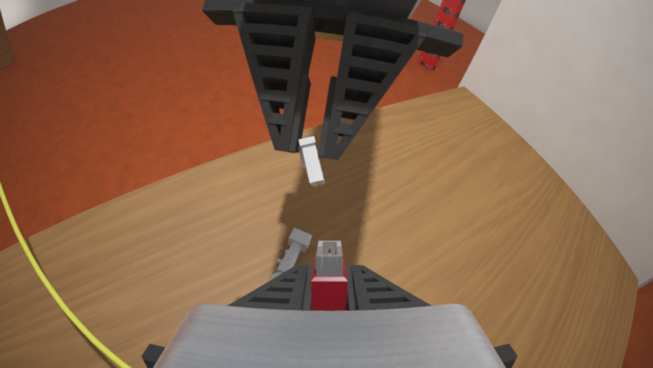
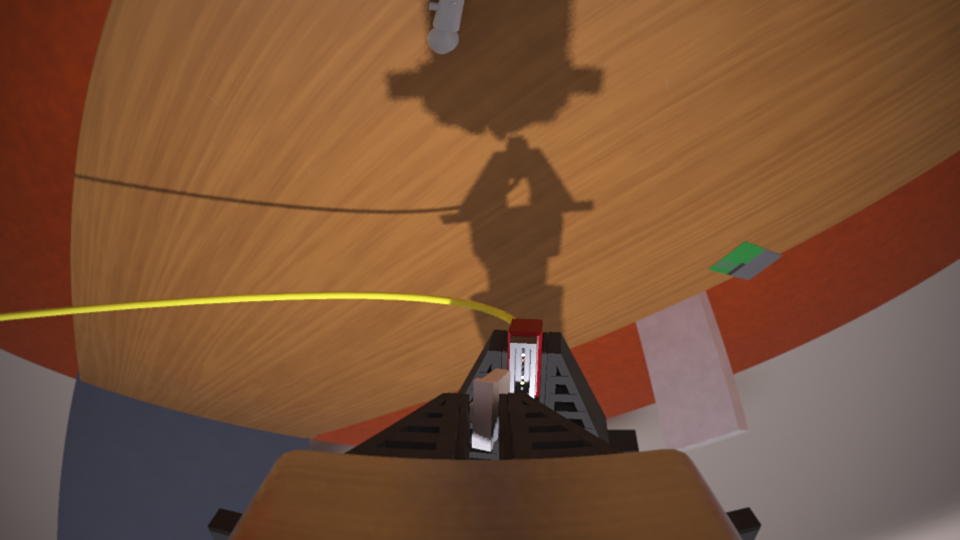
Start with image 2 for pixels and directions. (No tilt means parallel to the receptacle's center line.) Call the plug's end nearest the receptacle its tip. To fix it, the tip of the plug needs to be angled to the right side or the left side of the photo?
It needs to be angled to the left side.

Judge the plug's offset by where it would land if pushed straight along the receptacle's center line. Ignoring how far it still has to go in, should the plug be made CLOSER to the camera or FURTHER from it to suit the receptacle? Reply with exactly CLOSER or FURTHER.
FURTHER

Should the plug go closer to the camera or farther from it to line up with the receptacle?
Farther

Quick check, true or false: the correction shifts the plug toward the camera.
False

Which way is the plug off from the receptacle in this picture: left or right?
left

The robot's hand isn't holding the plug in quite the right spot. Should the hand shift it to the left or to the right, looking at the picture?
It should shift it to the right.

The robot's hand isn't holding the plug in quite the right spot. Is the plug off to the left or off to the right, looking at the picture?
It's off to the left.

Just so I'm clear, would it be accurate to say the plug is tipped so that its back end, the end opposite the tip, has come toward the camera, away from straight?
Yes

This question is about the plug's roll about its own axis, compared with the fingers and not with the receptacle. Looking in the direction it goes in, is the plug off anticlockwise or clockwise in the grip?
clockwise

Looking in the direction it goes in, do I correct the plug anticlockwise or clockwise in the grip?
anticlockwise
